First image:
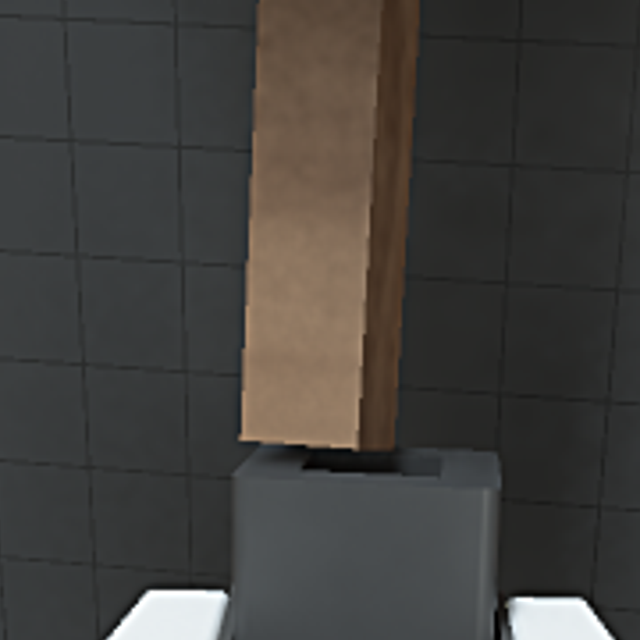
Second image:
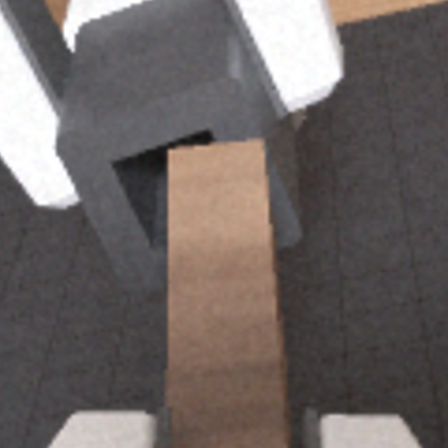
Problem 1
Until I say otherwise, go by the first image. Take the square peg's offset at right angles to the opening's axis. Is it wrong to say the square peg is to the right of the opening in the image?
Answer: Yes
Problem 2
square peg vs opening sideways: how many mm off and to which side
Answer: 5 mm, left
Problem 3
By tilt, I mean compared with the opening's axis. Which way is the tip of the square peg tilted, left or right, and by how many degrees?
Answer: Left, 2 degrees
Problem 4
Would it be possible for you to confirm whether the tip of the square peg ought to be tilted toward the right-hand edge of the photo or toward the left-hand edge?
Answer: It ought to be tilted toward the right-hand edge.
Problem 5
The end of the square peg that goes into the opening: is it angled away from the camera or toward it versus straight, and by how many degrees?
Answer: Toward the camera, 7°
